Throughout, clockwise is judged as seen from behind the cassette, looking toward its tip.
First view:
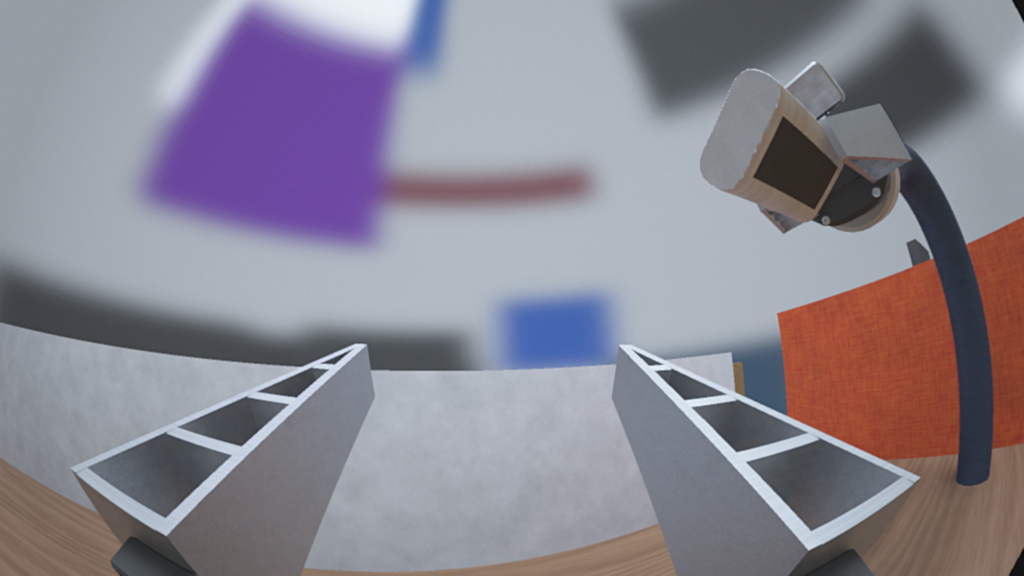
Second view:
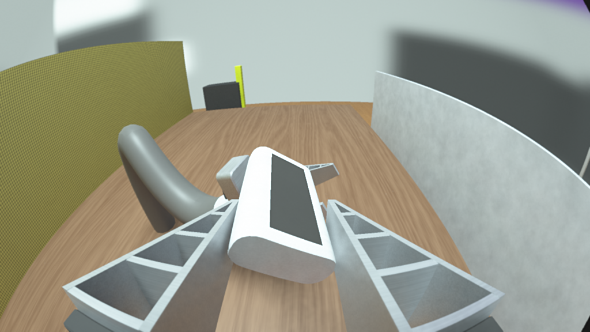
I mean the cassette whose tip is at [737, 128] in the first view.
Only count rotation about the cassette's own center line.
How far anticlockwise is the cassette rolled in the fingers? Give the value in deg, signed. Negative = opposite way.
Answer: -30
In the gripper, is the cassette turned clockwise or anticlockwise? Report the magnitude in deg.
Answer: clockwise, 30°
